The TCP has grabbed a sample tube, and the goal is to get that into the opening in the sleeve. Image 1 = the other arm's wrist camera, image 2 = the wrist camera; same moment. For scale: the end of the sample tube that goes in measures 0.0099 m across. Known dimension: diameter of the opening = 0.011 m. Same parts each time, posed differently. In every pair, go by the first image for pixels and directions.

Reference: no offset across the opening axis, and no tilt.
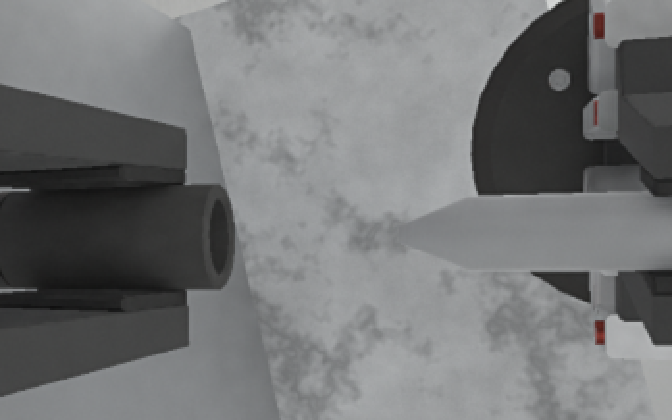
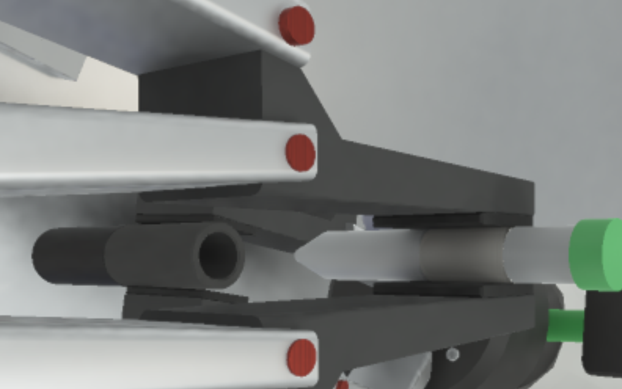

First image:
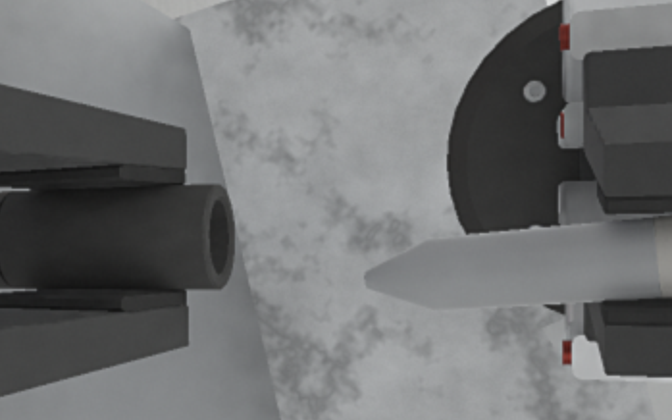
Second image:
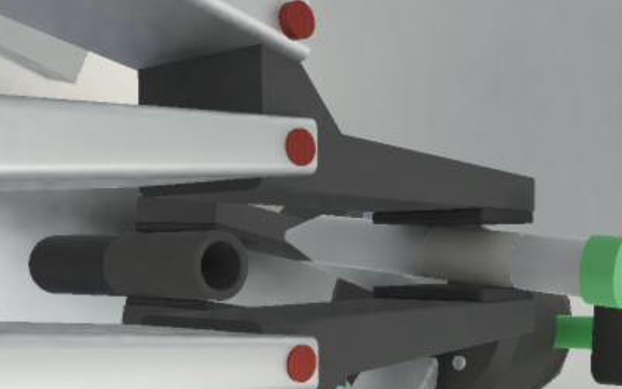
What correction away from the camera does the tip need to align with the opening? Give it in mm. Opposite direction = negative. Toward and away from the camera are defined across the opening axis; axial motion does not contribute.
-1.0

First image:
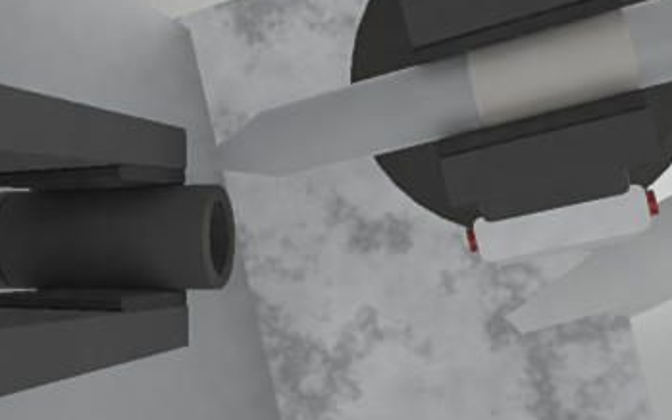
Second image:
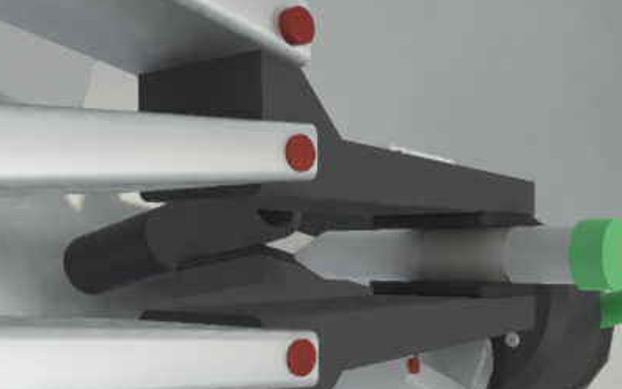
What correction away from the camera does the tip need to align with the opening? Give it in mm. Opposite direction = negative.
+5.2

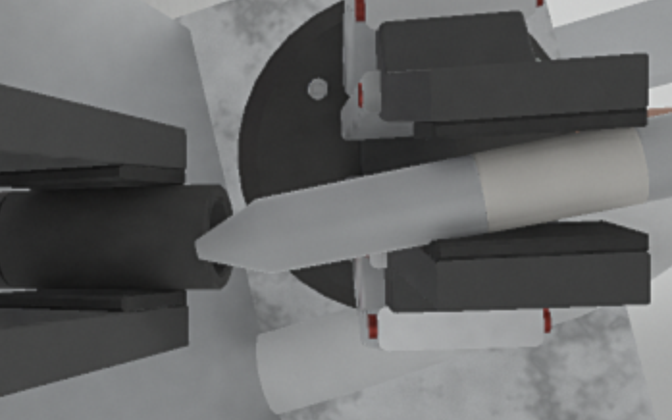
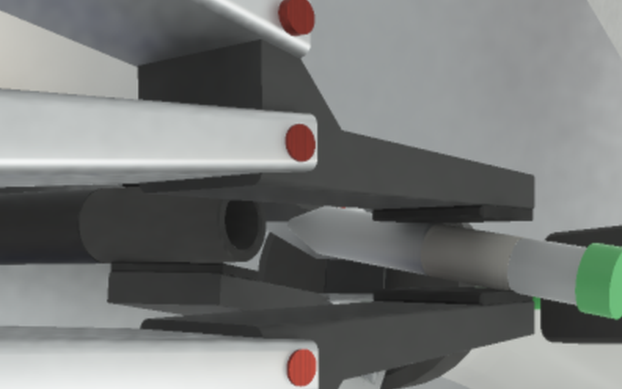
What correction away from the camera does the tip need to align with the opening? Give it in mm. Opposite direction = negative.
+14.8
